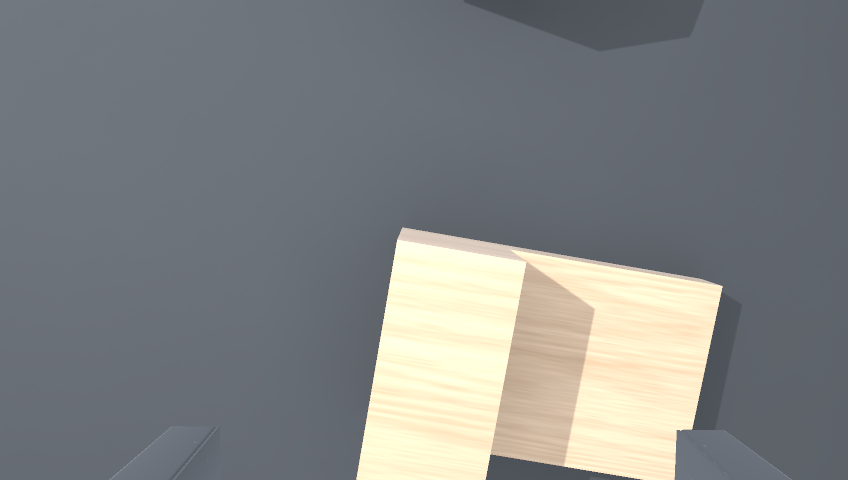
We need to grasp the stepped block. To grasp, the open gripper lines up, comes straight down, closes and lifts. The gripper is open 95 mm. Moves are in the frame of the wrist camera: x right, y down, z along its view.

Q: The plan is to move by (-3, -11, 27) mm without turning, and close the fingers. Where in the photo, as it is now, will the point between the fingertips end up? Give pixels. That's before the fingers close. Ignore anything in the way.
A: (433, 373)

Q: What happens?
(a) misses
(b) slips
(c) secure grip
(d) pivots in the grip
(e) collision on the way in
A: c
